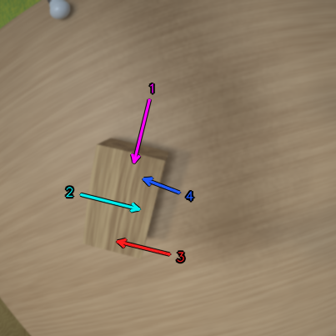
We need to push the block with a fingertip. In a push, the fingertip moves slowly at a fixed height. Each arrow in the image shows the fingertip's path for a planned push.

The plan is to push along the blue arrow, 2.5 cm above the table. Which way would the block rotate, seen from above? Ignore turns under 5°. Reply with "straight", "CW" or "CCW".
CCW
